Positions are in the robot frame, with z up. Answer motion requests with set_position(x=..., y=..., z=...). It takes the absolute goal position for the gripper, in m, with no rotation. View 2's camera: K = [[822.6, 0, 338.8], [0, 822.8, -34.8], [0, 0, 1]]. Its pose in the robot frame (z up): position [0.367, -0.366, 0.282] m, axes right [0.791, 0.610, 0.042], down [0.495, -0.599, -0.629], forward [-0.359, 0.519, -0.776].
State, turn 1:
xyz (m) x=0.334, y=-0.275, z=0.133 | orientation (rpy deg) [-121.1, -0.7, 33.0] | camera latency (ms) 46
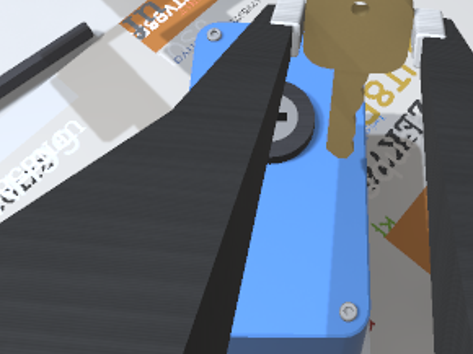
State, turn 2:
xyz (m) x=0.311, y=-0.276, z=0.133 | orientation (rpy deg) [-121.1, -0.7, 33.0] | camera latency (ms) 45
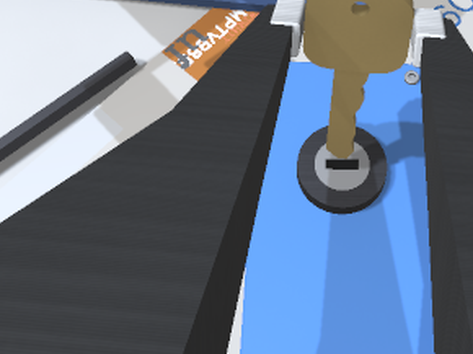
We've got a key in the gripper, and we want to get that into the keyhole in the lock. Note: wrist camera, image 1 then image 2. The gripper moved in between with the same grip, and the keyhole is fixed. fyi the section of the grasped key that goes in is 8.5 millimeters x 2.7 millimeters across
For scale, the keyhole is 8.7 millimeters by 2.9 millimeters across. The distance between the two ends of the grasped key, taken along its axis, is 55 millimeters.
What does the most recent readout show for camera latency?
45 ms
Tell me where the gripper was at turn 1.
x=0.334, y=-0.275, z=0.133
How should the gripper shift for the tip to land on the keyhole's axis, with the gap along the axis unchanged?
set_position(x=0.311, y=-0.275, z=0.133)
